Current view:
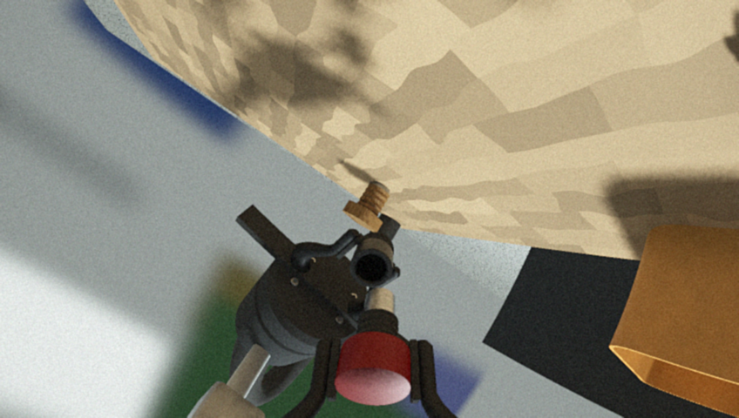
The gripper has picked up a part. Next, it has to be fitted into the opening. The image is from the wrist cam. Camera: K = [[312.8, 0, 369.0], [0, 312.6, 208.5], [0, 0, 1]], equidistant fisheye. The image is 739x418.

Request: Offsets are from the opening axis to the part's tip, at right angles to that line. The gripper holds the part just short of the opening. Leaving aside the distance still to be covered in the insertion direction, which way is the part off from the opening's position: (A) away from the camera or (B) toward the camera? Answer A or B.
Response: A
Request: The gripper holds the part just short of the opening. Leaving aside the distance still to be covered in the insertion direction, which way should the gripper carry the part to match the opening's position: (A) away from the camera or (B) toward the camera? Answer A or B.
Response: B
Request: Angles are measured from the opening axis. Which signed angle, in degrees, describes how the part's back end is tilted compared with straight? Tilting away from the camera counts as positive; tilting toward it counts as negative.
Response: +13°
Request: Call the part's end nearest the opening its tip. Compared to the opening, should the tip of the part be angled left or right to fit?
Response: Right.
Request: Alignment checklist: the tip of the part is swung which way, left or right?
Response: left
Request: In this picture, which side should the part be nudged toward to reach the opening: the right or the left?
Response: It should be nudged toward the left.
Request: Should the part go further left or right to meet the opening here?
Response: left
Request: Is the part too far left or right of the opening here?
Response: right
